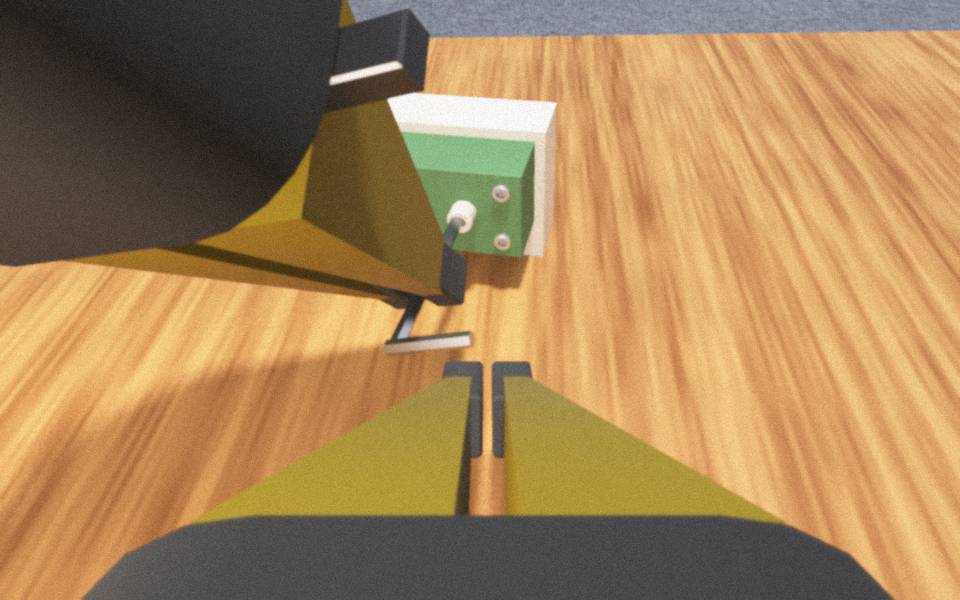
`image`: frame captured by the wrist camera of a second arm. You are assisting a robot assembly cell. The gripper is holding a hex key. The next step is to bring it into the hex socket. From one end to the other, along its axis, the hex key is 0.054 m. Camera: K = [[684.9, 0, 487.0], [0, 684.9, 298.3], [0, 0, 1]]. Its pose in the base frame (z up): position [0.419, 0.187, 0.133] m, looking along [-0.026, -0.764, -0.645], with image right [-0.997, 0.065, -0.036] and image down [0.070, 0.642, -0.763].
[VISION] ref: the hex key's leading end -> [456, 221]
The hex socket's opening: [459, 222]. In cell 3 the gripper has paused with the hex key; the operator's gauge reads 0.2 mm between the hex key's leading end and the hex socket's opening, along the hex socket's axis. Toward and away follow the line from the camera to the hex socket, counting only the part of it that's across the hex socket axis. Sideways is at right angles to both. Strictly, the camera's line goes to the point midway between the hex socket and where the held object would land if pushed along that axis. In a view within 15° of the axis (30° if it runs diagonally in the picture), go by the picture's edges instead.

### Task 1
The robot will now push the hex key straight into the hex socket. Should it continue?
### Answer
Not yet. Swing the hex key's back end 2.2 deg further from the camera, pivoting on its tip. Turn it 16.9 deg clockwise, as seen from its back end. Shift the hex key 0.7 mm to the right. Then push it straight in.

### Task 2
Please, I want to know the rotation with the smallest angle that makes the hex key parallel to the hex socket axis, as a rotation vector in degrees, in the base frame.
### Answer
[-2, 1, -1]

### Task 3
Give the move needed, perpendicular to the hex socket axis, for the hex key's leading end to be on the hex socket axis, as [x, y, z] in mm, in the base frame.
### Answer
[-0.7, 0.2, -0.3]

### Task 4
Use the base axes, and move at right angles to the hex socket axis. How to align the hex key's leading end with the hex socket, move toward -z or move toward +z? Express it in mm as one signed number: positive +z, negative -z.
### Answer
-0.3
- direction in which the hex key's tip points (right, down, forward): [0.22, -0.61, 0.76]
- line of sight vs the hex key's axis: 35.4 deg
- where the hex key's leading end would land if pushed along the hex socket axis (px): [456, 221]
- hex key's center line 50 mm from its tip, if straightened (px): [396, 346]
